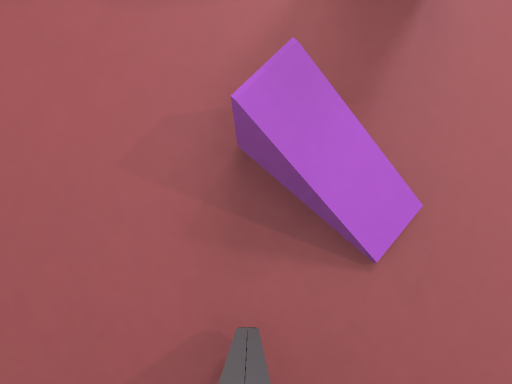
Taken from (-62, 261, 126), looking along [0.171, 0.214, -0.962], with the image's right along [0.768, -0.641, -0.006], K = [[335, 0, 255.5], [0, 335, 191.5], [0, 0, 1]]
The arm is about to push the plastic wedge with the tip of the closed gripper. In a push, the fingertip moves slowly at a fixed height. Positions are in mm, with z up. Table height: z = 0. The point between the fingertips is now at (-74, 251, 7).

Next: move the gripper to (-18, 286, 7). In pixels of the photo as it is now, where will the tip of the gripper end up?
(303, 155)

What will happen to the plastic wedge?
It slides along with almost no turn.

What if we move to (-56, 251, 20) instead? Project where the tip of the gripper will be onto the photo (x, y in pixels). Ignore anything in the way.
(292, 300)

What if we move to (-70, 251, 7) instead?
(258, 325)

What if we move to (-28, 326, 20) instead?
(213, 82)
